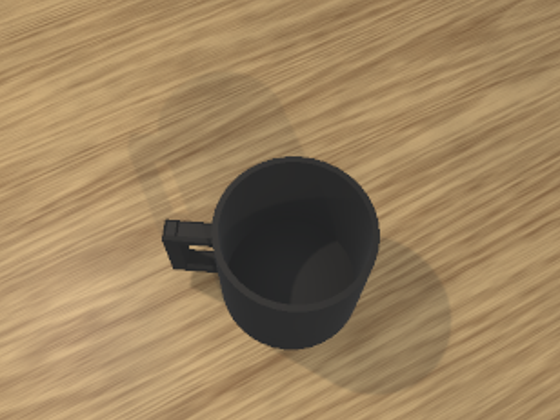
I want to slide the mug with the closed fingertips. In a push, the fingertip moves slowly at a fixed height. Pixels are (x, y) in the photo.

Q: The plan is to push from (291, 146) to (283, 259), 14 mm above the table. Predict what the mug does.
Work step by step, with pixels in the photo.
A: In the photo, it goes mostly down.
The center of mass is at (282, 261). Projected to the push's height, it's at (281, 272).
The push's line passes through the center of mass.
Pushing down, through the center of mass, slides it with almost no turn.
Answer: It slides along with almost no turn.
